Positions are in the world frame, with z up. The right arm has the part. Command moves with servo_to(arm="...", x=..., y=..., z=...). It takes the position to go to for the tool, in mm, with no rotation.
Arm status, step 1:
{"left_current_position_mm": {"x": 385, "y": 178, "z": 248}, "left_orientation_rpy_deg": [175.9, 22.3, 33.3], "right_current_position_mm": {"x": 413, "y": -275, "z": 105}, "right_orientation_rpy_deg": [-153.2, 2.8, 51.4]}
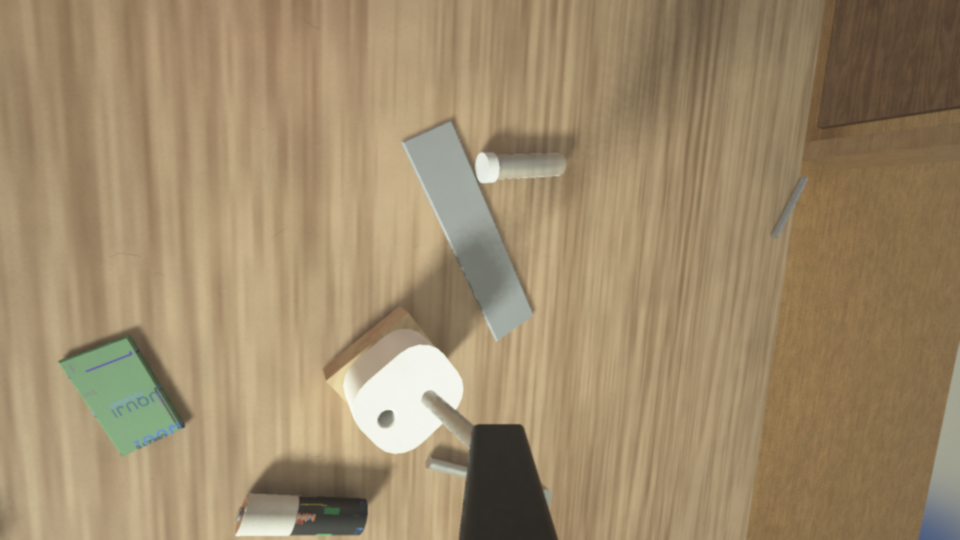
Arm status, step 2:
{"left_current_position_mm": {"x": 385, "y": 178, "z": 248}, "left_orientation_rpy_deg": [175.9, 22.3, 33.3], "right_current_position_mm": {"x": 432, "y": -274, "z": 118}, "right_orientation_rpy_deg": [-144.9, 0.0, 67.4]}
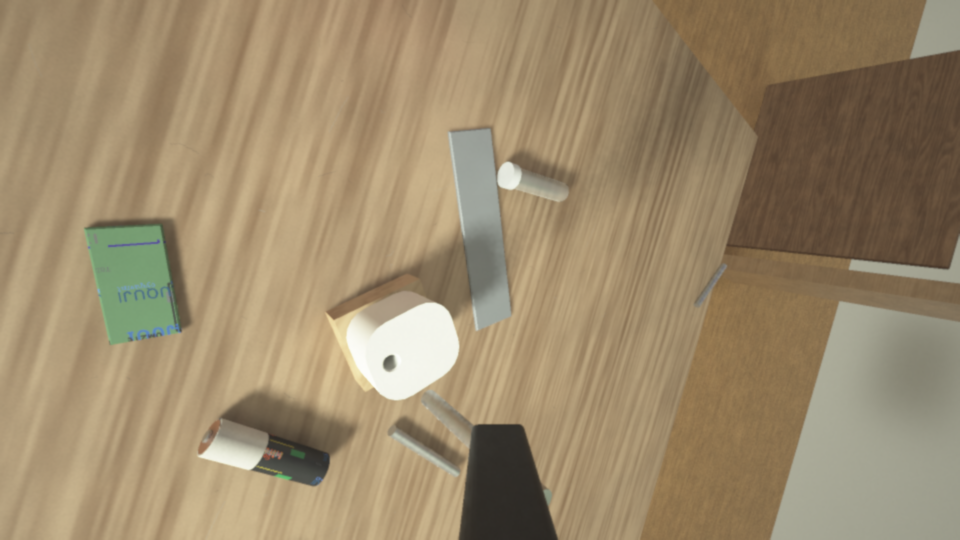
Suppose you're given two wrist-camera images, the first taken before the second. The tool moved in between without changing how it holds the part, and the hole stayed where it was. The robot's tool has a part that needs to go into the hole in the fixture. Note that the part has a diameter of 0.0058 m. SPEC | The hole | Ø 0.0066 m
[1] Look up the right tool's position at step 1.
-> {"x": 413, "y": -275, "z": 105}

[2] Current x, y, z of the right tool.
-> {"x": 432, "y": -274, "z": 118}

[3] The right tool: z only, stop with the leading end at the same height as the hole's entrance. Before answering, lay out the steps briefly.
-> Now at {"x": 432, "y": -274, "z": 118}
Move by {"x": 0, "y": 0, "z": -26}
x: 432 + 0 = 432
y: -274 + 0 = -274
z: 118 - 26 = 92
Answer: servo_to(arm="right", x=432, y=-274, z=92)
